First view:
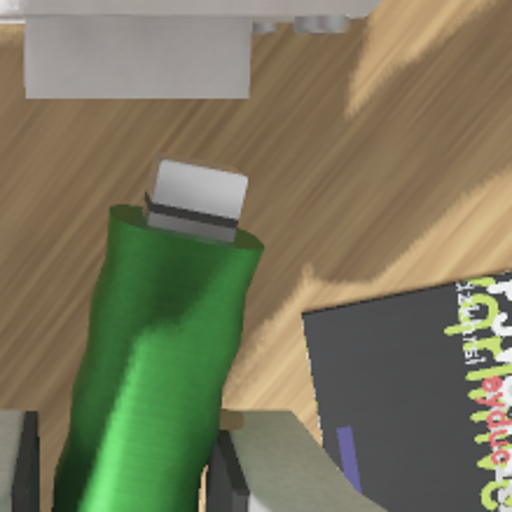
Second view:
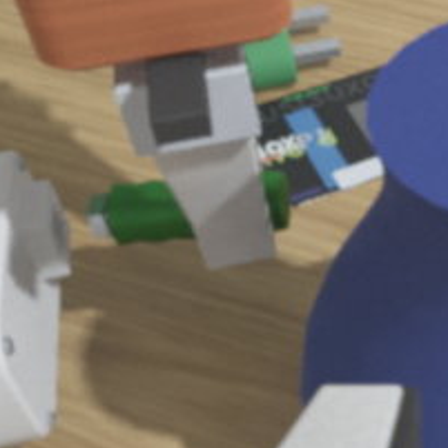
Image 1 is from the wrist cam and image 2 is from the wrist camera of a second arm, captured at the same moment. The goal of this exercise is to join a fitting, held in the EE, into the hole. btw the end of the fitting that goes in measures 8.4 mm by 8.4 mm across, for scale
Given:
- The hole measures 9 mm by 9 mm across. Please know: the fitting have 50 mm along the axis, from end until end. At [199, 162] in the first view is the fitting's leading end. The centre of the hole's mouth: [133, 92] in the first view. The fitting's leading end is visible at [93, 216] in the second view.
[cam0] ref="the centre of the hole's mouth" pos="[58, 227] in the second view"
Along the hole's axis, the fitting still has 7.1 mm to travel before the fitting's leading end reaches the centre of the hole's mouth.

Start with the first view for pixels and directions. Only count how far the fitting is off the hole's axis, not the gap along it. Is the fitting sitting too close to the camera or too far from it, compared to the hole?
Too far
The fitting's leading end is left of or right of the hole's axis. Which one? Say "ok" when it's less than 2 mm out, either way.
Right
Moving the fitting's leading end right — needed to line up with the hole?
No
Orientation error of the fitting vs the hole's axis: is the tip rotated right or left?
Right
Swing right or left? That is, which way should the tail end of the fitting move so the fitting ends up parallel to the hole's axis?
Right
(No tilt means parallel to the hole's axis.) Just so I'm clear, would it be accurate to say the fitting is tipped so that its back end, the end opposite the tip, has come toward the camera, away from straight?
Yes
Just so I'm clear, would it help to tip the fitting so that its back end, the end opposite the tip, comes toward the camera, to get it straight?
No
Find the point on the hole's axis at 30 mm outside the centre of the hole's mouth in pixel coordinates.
[130, 401]
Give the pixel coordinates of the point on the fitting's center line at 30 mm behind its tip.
[135, 444]
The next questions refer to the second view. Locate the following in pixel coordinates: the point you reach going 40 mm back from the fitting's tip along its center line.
[247, 203]
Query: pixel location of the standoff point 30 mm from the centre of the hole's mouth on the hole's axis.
[180, 203]
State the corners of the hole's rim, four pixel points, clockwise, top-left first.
[53, 202], [64, 227], [64, 251], [52, 227]
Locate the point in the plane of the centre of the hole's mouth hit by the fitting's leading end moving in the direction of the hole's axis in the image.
[65, 221]
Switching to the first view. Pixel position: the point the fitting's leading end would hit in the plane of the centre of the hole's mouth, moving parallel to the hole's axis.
[201, 89]
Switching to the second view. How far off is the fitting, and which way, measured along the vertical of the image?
1.0 mm toward the top
